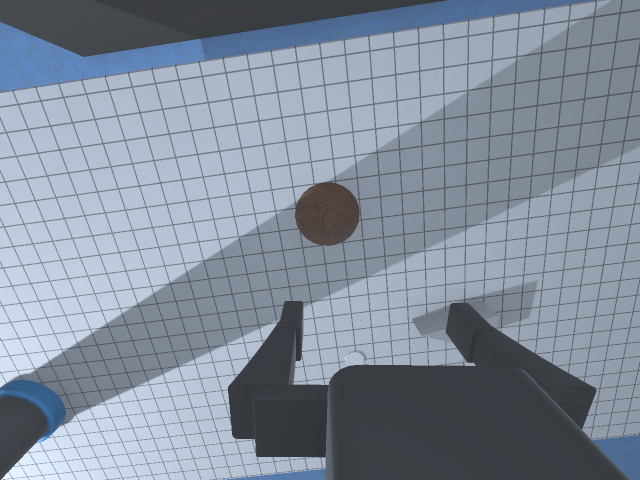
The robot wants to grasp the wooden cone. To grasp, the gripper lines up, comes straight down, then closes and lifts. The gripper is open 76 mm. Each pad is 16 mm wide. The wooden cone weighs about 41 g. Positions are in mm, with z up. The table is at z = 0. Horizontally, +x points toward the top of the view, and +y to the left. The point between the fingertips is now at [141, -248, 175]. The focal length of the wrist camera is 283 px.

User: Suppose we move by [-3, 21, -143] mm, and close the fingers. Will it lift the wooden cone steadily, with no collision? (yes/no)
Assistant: no

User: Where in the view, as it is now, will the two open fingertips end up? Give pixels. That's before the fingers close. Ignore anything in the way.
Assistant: [289, 241] and [364, 242]
